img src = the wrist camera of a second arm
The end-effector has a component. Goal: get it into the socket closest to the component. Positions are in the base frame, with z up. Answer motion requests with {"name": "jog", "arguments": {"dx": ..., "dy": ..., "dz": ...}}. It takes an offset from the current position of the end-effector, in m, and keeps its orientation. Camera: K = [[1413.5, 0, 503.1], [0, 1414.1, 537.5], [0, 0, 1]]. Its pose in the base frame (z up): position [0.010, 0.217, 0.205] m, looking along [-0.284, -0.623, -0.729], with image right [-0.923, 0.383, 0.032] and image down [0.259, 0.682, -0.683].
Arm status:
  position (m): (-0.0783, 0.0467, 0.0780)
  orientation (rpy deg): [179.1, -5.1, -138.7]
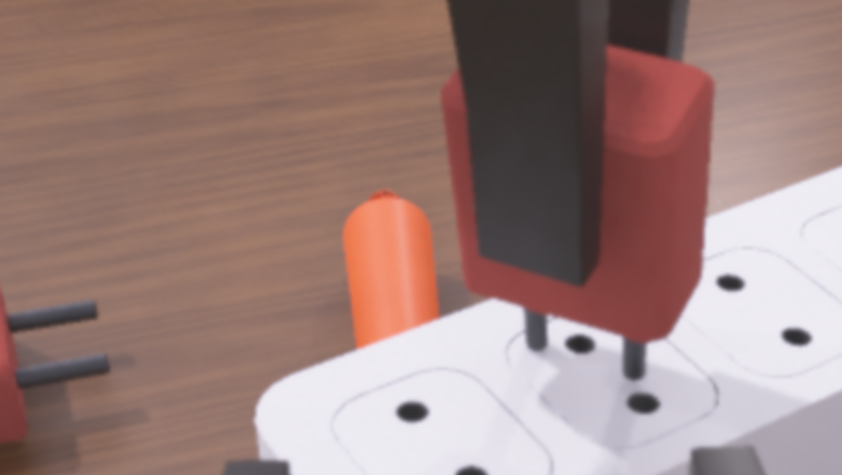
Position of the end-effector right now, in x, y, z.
(-0.0783, 0.0467, 0.0780)
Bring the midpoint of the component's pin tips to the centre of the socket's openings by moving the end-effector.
{"name": "jog", "arguments": {"dx": -0.0032, "dy": 0.0042, "dz": -0.0008}}
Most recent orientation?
[179.1, -5.1, -138.7]
